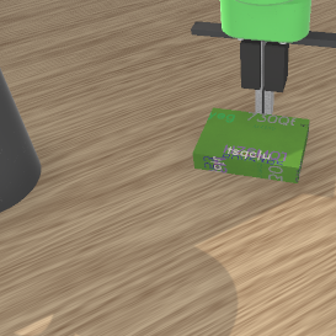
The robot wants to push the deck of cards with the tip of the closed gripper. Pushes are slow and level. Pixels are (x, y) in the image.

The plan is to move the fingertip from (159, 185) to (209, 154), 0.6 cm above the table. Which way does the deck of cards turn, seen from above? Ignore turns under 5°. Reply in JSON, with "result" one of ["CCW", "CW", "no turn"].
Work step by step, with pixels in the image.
In the image, it goes mostly right.
The center of mass is at (253, 143).
The push's line passes above the center of mass.
Pushing right, above the center of mass, turns it clockwise.
Answer: {"result": "CW"}
